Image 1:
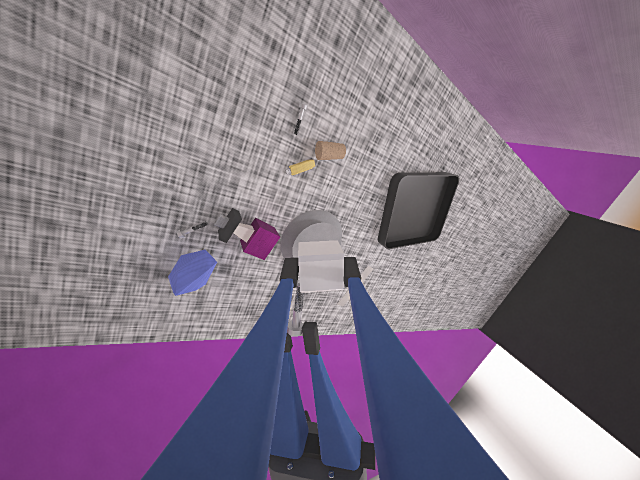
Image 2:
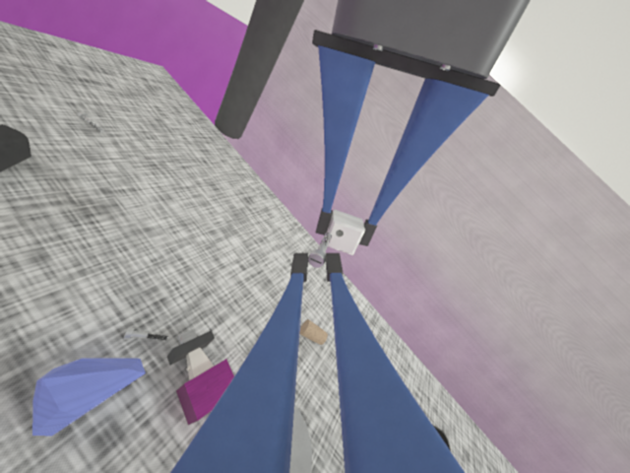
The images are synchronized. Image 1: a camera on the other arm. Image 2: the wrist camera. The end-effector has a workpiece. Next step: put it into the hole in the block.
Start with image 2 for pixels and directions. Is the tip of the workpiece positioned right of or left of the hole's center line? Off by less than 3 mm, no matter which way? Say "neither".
left
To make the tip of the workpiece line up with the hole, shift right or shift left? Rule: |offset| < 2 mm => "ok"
right
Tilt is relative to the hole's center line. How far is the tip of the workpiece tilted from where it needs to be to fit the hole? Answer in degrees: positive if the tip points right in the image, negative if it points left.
+10°
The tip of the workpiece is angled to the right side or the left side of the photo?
It is angled to the right side.
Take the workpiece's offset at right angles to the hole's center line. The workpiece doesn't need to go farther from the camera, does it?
No, it doesn't.
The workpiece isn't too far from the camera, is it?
Yes, it is.
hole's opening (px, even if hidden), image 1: [313, 286]
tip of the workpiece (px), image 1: [301, 284]
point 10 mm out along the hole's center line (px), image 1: [313, 300]
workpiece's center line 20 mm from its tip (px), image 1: [297, 310]
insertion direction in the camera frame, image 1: [-0.02, -0.95, -0.30]
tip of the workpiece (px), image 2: [328, 235]
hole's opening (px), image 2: [339, 233]
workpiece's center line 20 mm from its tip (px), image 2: [322, 247]
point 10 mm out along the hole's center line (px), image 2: [339, 239]
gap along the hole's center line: 1 mm
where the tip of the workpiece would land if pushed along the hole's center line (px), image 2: [328, 235]
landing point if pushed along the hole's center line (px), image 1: [301, 283]
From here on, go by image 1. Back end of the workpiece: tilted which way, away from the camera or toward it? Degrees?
Away from the camera, 3°
